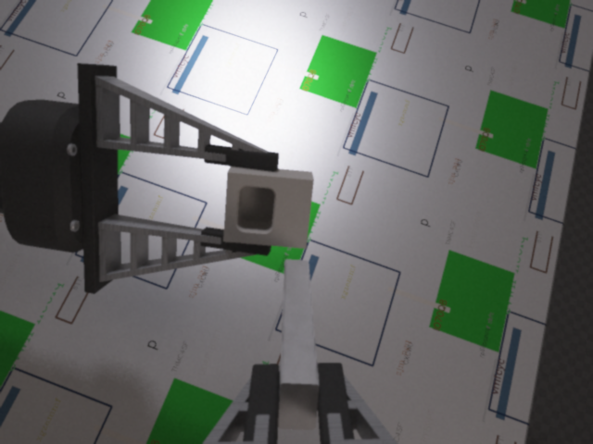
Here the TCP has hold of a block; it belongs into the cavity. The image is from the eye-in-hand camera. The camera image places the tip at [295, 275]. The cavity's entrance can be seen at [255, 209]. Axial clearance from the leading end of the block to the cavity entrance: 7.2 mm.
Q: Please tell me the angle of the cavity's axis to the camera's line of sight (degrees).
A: 16°

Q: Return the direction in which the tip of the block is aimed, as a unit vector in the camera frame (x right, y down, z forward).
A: [-0.01, -0.31, 0.95]

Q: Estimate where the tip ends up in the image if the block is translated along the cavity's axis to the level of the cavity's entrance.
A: [295, 269]

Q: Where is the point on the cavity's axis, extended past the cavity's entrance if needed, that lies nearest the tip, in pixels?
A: [254, 214]

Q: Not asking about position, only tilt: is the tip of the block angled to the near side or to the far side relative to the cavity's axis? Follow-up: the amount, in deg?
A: Near side, 1°

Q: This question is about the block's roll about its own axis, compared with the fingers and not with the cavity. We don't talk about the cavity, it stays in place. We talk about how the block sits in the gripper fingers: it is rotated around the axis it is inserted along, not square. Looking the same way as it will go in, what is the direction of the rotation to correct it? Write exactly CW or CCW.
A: CCW

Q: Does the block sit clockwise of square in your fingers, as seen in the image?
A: Yes

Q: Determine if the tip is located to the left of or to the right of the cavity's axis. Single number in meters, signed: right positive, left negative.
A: +0.019

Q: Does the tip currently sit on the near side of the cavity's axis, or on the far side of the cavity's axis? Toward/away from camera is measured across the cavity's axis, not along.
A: Far side

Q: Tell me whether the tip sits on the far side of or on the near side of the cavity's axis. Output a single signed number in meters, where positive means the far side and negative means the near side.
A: +0.026
